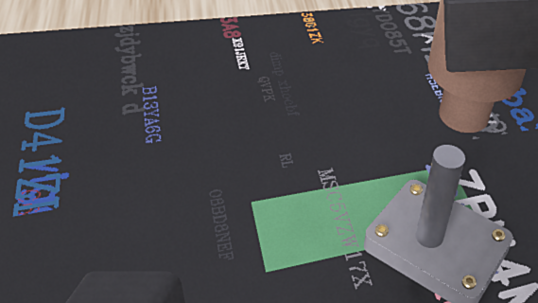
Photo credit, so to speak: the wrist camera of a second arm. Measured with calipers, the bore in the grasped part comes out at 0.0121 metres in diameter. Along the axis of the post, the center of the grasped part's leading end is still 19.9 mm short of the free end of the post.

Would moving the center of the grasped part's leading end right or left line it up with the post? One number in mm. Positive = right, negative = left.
-1
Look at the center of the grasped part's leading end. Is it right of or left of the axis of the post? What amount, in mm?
1 mm right
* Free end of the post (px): (449,156)
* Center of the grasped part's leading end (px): (463,115)
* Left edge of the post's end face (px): (433,152)
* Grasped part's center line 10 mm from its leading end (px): (469,92)
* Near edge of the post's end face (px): (446,167)
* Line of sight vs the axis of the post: 46°
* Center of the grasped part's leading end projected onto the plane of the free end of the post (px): (453,157)
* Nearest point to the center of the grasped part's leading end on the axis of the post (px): (459,114)
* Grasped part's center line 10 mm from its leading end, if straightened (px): (469,92)
